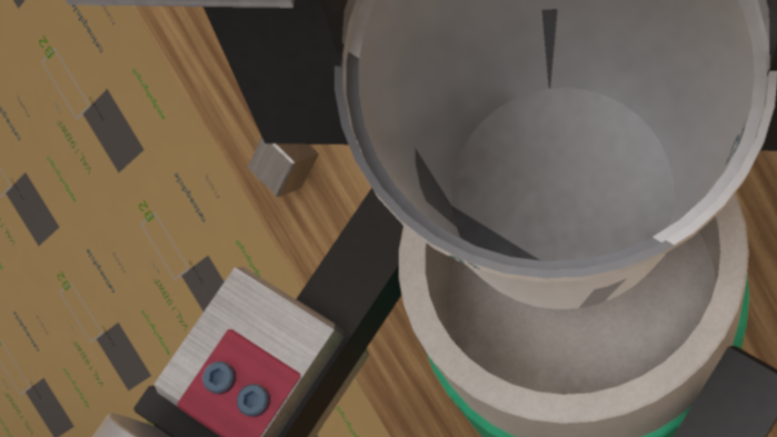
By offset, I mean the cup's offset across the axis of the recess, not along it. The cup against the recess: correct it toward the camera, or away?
toward the camera
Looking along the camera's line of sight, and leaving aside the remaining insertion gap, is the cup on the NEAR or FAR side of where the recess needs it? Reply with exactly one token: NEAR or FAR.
FAR
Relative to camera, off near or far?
Far
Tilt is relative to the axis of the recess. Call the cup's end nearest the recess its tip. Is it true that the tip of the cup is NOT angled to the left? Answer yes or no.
no
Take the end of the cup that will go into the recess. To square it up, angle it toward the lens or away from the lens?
Toward the lens
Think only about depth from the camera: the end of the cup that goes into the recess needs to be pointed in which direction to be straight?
Toward the camera
